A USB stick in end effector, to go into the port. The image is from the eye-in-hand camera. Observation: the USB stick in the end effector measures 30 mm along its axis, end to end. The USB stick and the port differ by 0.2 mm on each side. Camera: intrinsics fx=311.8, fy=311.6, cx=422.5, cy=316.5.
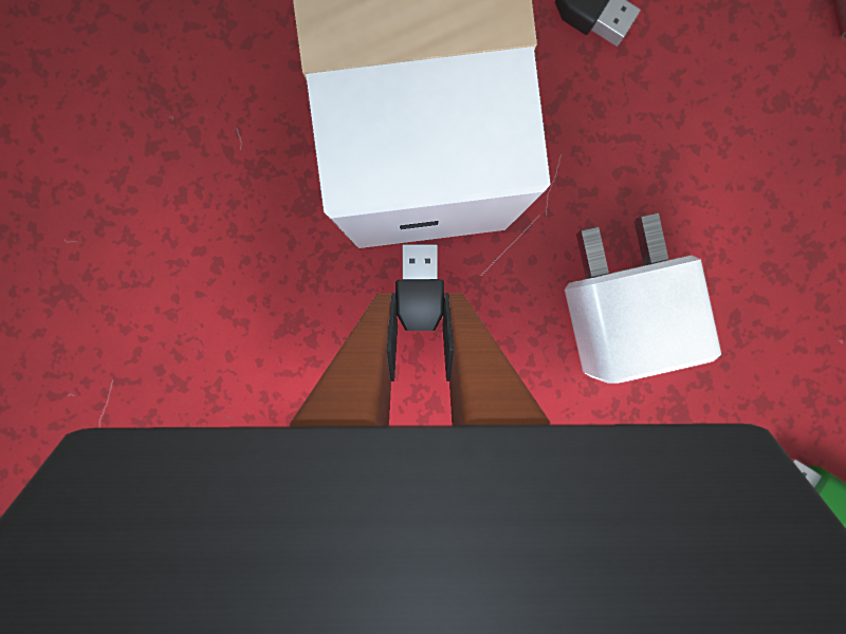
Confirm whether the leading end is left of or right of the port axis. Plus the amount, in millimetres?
0.6 mm left
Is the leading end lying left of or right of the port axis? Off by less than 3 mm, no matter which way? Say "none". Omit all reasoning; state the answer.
none
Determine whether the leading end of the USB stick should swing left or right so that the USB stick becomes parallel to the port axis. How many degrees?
7.0 degrees left
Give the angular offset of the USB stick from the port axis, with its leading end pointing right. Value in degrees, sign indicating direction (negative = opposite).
7.0
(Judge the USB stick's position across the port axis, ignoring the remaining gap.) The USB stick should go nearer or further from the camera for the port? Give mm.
Nearer, 9.0 mm.
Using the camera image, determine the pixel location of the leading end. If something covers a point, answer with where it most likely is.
x=419, y=245
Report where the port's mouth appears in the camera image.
x=419, y=225
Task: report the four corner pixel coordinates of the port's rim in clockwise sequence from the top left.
x=399, y=225, x=438, y=220, x=437, y=225, x=400, y=229
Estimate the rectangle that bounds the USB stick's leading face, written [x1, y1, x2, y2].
[402, 244, 437, 247]
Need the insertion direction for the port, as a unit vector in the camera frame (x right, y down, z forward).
[-0.13, -0.99, -0.01]
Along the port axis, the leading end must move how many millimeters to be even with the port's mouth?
4.6 mm
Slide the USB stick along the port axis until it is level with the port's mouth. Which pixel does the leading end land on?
x=418, y=232
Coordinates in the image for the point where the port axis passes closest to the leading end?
x=420, y=239
